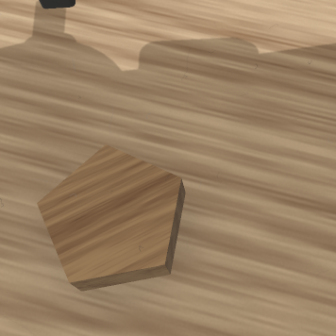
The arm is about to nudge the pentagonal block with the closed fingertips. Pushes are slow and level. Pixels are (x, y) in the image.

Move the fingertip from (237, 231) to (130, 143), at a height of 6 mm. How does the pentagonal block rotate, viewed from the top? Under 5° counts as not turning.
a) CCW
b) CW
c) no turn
a
